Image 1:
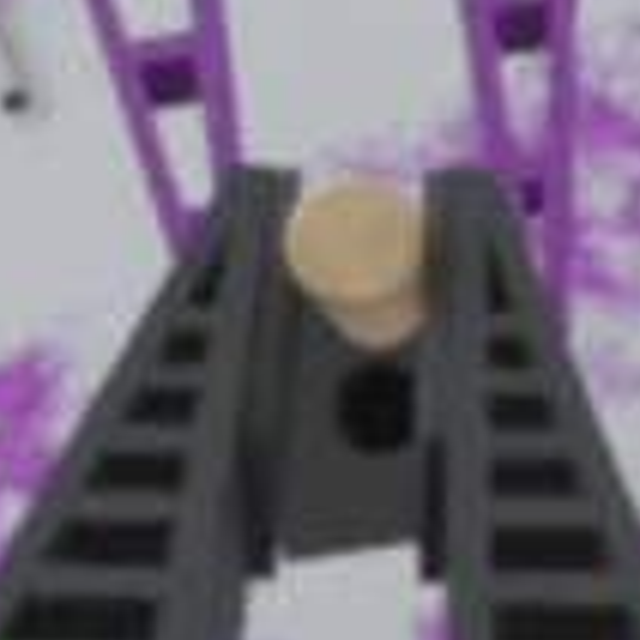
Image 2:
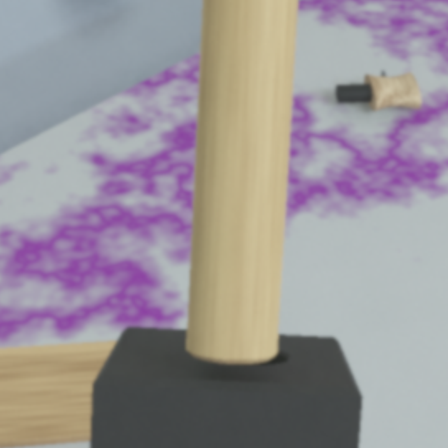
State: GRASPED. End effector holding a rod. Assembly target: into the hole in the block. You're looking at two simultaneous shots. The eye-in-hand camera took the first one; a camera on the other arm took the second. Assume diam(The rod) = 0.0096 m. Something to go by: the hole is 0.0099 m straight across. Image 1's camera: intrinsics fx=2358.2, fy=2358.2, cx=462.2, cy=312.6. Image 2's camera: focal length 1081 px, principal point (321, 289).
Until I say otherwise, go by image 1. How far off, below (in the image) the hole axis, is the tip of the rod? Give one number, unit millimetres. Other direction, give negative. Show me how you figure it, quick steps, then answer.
Tip at (378, 298), hole at (379, 408)
Gap along the axis ≈ 2.3 mm
Pushed straight in, it lands at (379, 300)
Its miss has a component of 107.9 px toward the top of the picture
Scale that way ≈ 9.87 px/mm
Offset = 107.9 / 9.87 = 10.9 mm
=> -10.9
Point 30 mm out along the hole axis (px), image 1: (370, 403)
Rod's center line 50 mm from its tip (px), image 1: (362, 262)
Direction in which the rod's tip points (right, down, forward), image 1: [-0.01, 0.05, 1.00]
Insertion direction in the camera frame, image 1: [-0.01, 0.05, 1.00]
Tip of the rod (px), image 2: (231, 354)
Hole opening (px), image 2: (245, 354)
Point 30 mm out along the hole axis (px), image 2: (260, 91)
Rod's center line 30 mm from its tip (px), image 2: (247, 64)
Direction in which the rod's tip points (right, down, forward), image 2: [-0.07, 0.99, 0.15]
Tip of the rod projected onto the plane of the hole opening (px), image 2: (230, 376)
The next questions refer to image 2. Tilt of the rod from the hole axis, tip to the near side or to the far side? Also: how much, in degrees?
0 deg
